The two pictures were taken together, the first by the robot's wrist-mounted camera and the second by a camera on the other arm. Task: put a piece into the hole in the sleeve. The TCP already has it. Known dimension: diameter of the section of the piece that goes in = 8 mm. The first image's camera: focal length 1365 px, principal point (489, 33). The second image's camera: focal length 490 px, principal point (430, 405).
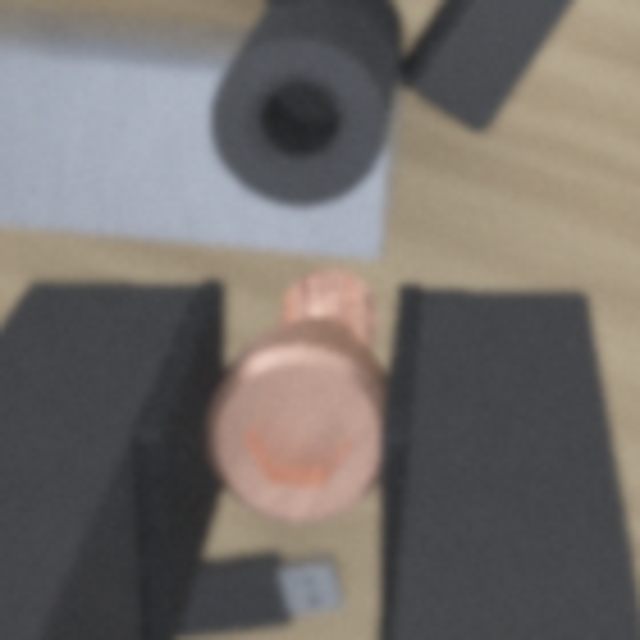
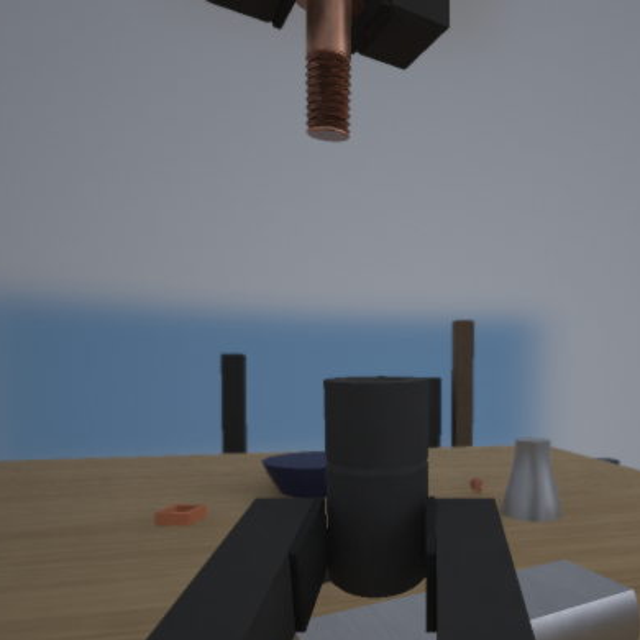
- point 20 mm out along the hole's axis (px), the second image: (375, 276)
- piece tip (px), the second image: (328, 136)
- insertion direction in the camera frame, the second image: [0.00, 0.99, 0.12]
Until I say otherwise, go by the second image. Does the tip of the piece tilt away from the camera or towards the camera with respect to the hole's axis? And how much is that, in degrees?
8.0° away
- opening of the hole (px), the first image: (298, 124)
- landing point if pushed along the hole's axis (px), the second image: (334, 380)
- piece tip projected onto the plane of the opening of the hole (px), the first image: (370, 138)
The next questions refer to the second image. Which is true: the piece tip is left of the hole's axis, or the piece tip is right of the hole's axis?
left
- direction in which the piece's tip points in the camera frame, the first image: [-0.03, -0.12, 0.99]
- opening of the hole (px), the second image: (376, 379)
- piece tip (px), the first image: (330, 312)
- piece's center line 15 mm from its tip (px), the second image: (328, 41)
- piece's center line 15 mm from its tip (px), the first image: (314, 377)
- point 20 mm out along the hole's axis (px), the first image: (273, 188)
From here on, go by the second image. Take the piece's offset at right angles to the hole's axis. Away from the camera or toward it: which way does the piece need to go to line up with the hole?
away
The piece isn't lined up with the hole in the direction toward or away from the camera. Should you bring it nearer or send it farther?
Farther
